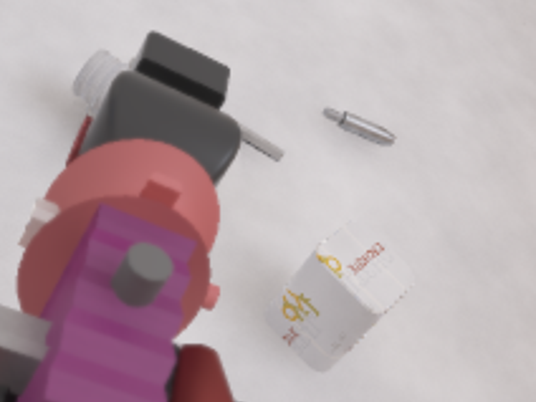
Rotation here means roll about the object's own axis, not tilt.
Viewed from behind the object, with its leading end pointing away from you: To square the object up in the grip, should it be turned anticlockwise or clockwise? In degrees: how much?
anticlockwise, 31 degrees
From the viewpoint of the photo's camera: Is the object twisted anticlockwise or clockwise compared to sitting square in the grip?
clockwise
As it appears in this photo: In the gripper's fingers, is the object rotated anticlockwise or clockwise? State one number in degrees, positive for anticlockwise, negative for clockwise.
-31
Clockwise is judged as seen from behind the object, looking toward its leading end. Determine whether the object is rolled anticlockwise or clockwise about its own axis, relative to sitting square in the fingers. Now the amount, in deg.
clockwise, 31 degrees
